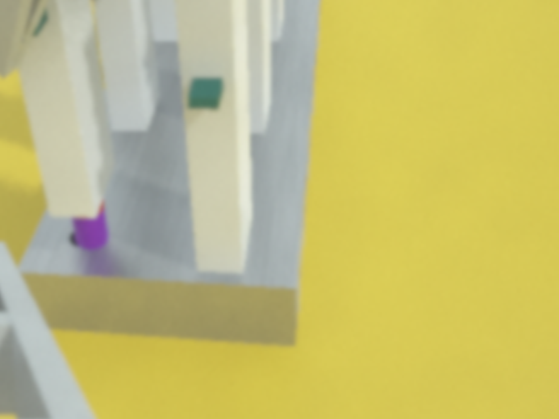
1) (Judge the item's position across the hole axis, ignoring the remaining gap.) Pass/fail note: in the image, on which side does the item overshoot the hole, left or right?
Right
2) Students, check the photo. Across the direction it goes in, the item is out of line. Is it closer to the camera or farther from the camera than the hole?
Closer
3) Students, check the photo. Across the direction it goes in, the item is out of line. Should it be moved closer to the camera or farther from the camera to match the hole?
Farther
